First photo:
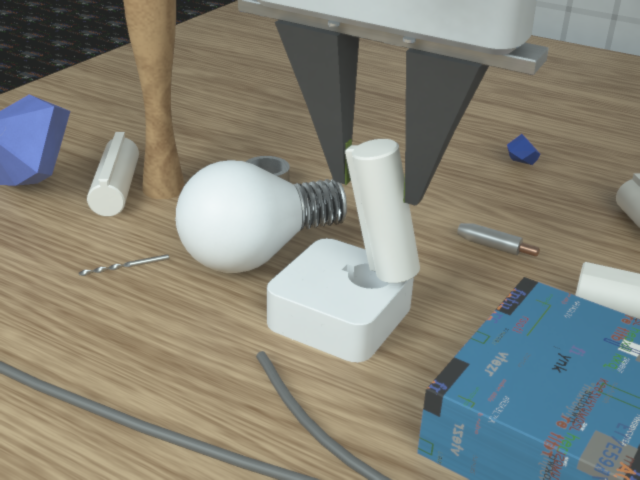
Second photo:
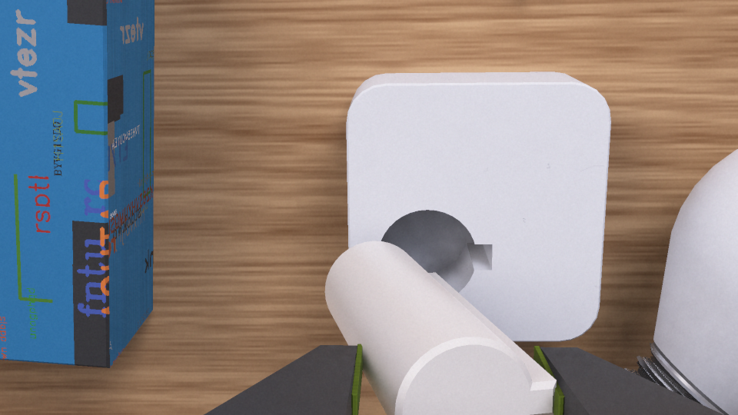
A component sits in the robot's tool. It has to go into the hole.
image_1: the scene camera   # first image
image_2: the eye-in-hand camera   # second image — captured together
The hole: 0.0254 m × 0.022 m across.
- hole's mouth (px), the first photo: (370,275)
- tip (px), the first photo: (398,272)
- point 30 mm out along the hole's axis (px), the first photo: (374,223)
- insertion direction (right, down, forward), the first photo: [-0.04, 0.85, 0.53]
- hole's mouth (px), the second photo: (427,257)
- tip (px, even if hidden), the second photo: (372,287)
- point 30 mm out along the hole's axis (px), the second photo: (433,306)
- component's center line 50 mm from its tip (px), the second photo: (436,369)
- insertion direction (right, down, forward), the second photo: [0.03, -0.26, 0.97]
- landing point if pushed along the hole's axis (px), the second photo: (372,282)
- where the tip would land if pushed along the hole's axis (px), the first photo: (397,277)
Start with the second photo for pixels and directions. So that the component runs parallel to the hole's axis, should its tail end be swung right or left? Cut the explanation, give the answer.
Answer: left
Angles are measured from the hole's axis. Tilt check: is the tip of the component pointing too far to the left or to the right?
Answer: left
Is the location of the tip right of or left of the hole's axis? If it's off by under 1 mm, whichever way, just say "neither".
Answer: left
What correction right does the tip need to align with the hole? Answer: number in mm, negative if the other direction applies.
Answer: 12
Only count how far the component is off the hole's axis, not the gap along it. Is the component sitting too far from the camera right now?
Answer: Yes
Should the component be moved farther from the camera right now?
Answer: No
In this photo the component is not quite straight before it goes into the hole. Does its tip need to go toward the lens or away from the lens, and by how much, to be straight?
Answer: Toward the lens, 4°
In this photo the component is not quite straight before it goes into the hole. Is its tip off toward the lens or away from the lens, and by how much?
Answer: Away from the lens, 4°
